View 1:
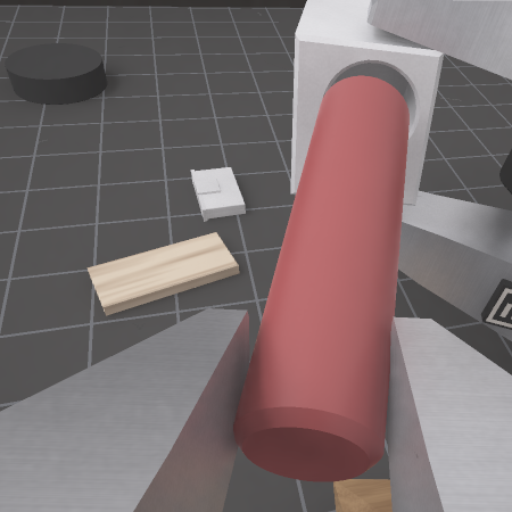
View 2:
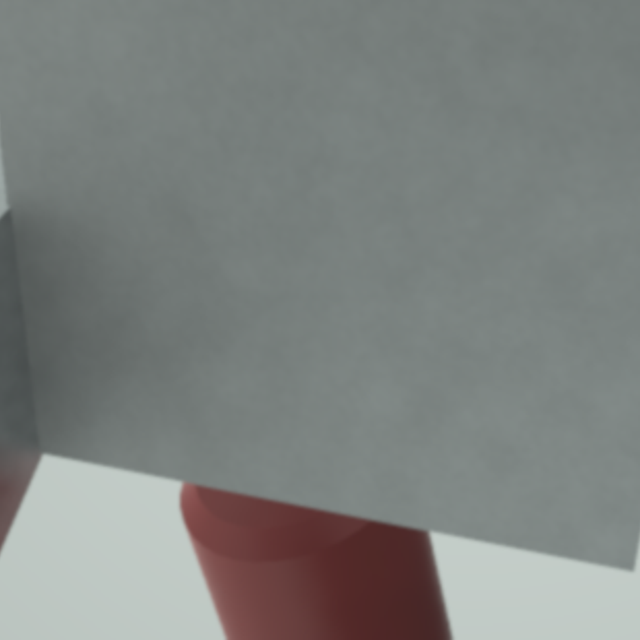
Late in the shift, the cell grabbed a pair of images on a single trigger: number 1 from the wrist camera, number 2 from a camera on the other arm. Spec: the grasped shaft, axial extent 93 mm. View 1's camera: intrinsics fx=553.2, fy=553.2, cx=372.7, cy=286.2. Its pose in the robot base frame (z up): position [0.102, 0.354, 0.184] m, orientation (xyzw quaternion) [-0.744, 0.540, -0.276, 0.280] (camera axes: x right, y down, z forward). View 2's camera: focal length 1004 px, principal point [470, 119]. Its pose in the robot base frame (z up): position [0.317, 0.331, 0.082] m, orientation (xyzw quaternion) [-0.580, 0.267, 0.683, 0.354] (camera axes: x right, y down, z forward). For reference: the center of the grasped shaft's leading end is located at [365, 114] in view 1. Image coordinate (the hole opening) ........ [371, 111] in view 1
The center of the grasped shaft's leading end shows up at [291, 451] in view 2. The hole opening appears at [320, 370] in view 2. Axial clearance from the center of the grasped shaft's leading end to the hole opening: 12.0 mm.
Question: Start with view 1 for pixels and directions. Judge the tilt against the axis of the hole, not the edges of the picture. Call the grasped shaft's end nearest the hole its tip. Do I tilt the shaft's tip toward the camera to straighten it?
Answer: No.
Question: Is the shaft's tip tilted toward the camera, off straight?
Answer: Yes.
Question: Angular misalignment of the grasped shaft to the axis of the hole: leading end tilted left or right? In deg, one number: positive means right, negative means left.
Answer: +6
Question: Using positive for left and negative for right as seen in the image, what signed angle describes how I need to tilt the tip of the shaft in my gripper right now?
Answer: 6°
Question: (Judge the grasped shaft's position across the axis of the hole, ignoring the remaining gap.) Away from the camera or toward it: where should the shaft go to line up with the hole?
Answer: Away from it
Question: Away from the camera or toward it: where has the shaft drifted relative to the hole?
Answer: Toward it
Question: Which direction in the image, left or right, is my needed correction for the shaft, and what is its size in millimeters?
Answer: Right, 1.6 mm
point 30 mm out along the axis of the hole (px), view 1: [373, 157]
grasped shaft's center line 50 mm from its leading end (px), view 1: [341, 253]
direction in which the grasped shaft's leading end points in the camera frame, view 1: [0.09, -0.76, 0.65]
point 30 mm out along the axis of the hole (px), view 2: [315, 608]
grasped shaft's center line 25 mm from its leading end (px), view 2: [341, 622]
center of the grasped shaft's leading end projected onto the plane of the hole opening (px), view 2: [292, 351]
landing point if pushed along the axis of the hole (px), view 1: [364, 97]
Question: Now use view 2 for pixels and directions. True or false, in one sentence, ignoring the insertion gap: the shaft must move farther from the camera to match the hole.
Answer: False, it must not move farther from the camera.
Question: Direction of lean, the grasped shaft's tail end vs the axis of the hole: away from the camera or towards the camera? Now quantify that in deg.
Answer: away, 1 degree
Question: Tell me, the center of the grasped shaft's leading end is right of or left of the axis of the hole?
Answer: left
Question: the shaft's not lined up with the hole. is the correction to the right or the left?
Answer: to the right
